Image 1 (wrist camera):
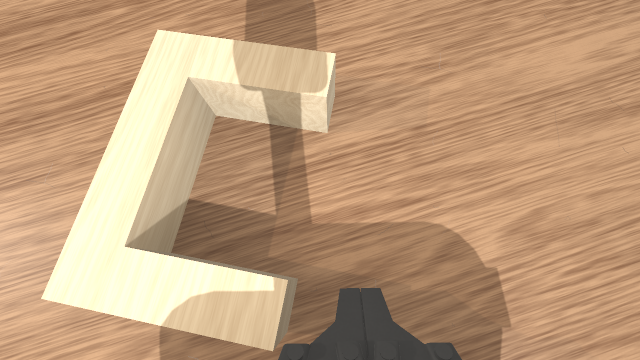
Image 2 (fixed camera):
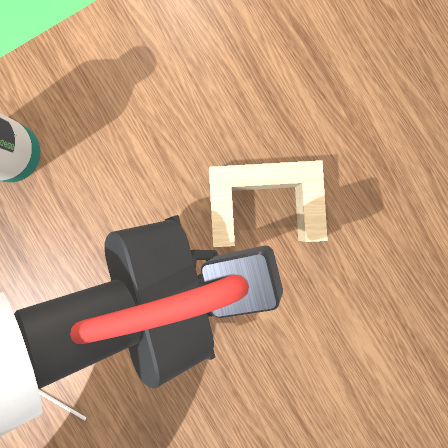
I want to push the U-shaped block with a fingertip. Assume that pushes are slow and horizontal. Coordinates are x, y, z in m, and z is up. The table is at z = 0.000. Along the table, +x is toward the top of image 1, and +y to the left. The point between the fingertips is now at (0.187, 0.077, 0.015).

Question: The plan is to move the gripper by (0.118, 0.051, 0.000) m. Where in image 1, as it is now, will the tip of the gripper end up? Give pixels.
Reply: (241, 30)

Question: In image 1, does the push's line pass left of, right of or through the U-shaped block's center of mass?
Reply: Right of it

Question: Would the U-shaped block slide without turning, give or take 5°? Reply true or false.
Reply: false
